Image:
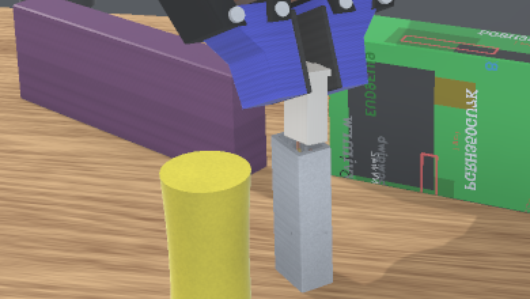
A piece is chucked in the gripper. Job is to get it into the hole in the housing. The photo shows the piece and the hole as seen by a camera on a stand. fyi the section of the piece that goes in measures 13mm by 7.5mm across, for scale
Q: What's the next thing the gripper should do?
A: Tilt the piece's top 9 degrees towards the camera, pivoting on its leading end. Roll it 3 degrees clockwise, as seen from its top. Shift the piece 1 mm left and 1 mm away from the camera. Then push it straight in.
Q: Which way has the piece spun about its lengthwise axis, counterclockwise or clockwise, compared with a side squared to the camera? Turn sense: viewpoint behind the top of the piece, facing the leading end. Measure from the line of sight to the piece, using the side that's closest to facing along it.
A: counterclockwise
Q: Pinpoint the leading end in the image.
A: [305, 138]
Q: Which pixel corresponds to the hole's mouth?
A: [300, 141]
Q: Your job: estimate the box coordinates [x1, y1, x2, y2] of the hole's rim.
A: [277, 129, 324, 153]
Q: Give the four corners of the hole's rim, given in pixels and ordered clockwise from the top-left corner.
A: [277, 136], [300, 129], [324, 146], [300, 153]
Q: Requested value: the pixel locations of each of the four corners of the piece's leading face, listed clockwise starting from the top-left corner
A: [282, 135], [303, 131], [328, 142], [307, 146]
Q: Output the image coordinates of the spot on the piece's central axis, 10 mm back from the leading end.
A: [305, 105]
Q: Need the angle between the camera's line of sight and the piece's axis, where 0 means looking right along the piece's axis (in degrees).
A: 74 degrees
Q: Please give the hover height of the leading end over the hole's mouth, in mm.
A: 1 mm
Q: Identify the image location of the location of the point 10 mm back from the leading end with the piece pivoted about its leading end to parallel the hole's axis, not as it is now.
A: [304, 107]
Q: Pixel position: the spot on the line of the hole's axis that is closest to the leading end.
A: [300, 137]
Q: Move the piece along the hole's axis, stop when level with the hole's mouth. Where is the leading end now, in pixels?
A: [305, 142]
